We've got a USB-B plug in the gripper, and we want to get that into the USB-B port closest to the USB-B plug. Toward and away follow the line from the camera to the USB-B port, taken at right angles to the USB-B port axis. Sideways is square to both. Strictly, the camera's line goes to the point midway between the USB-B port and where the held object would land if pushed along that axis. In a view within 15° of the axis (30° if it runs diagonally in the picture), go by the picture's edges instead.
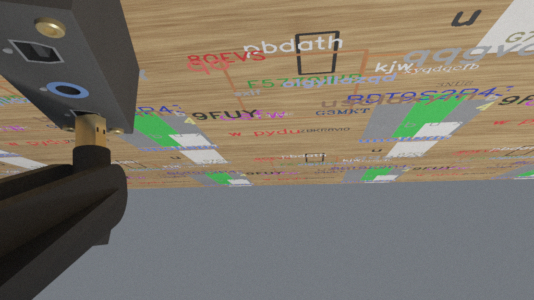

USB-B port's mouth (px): (87, 115)
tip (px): (92, 117)
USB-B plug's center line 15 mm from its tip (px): (92, 157)
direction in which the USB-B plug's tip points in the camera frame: [-0.11, -0.97, 0.22]
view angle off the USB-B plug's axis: 71°
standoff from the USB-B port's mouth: 0.7 mm
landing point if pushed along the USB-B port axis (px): (92, 116)

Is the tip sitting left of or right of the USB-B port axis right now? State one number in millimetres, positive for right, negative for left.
1.4

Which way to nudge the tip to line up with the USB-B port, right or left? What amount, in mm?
left, 1.4 mm

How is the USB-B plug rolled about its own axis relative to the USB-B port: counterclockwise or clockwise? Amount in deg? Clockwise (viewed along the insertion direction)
counterclockwise, 25°

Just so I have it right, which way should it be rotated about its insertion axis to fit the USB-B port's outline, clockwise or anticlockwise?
Clockwise

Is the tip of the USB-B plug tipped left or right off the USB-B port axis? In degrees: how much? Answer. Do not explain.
left, 7°

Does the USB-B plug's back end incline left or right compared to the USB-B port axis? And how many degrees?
right, 7°
